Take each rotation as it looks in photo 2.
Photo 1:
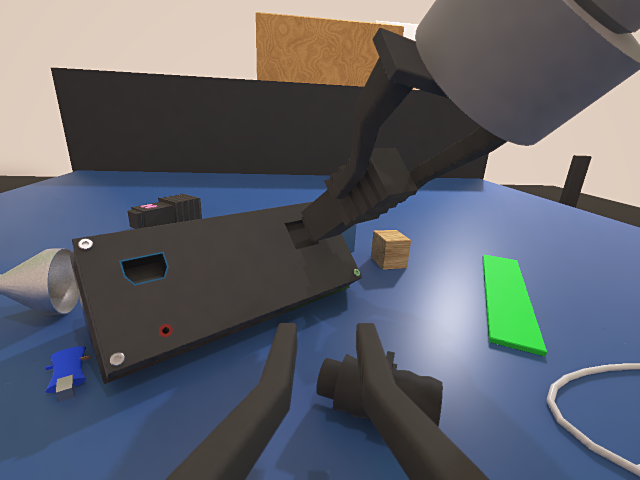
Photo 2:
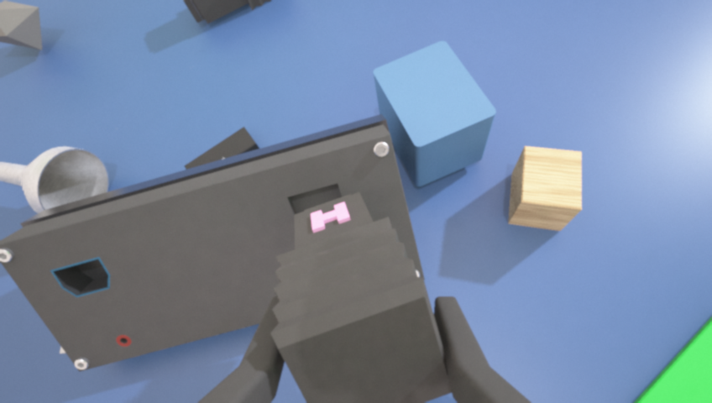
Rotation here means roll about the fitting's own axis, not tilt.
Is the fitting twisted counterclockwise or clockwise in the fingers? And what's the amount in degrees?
17 deg counterclockwise
